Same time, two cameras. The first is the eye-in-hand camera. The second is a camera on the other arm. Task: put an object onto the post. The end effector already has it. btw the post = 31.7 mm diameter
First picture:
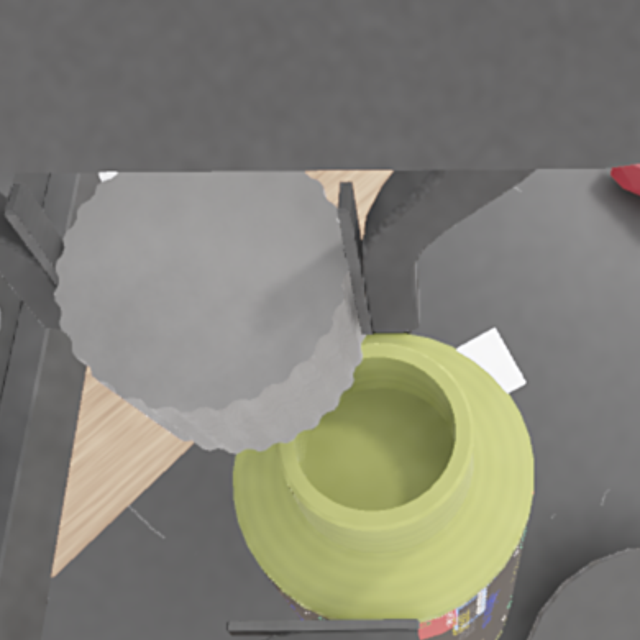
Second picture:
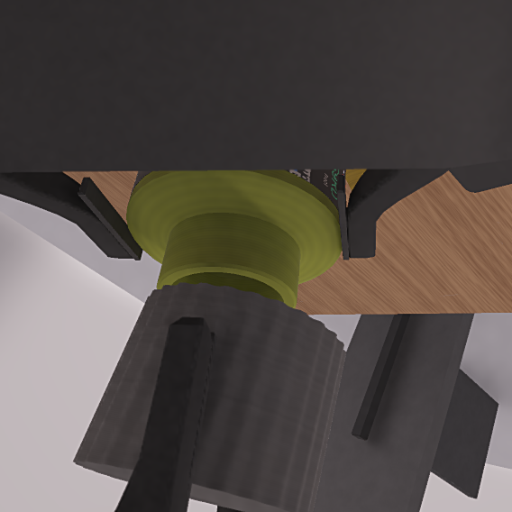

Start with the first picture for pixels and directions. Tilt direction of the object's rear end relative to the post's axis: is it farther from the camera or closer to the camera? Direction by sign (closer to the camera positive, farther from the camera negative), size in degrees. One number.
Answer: +10
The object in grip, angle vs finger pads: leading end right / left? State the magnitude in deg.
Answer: left, 1°
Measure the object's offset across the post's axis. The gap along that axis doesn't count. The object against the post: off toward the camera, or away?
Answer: away
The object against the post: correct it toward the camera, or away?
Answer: toward the camera
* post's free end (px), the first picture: [374, 430]
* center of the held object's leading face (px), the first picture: [244, 331]
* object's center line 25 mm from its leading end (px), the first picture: [204, 271]
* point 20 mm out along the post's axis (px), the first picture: [363, 377]
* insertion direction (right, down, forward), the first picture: [0.06, 0.51, 0.86]
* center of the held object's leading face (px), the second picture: [247, 333]
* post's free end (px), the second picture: [227, 300]
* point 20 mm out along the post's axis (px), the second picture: [213, 386]
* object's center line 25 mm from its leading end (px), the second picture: [199, 480]
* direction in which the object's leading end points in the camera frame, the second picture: [0.20, -0.83, 0.53]
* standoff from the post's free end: 0.0159 m
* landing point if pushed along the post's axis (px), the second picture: [257, 258]
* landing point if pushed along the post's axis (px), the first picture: [263, 375]
